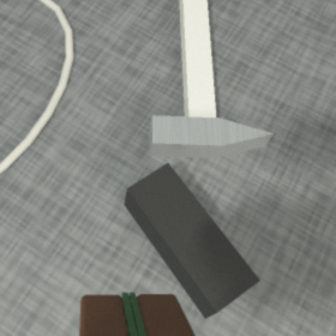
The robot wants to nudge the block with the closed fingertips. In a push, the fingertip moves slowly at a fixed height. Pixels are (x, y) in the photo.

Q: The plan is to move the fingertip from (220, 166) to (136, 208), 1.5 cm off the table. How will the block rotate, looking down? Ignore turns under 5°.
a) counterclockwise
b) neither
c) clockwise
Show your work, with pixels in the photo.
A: In the photo, it goes mostly left.
The center of mass is at (186, 239).
The push's line passes above the center of mass.
Pushing left, above the center of mass, turns it counterclockwise.
Answer: a
